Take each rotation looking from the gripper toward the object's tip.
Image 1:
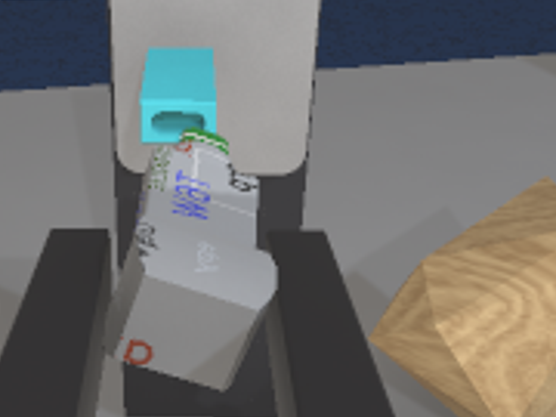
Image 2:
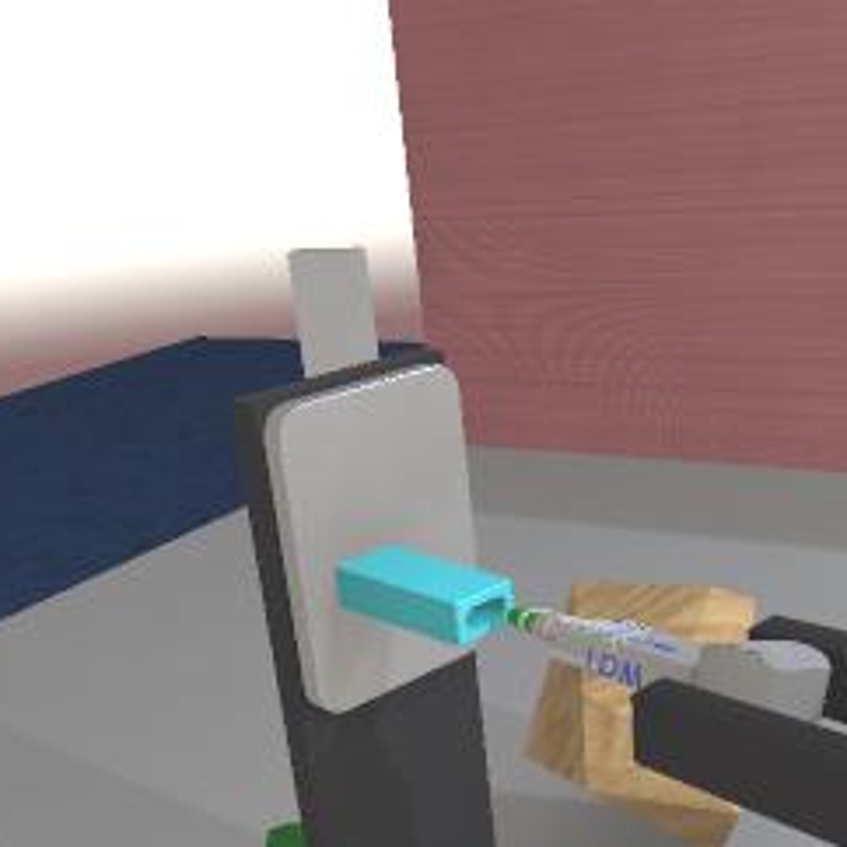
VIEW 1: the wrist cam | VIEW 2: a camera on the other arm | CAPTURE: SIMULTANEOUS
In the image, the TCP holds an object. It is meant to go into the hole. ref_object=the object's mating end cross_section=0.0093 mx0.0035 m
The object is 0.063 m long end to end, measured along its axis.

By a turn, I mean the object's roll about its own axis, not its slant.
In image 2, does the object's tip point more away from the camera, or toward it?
away
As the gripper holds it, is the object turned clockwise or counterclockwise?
clockwise
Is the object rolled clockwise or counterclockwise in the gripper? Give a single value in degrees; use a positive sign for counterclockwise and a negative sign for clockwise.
-18
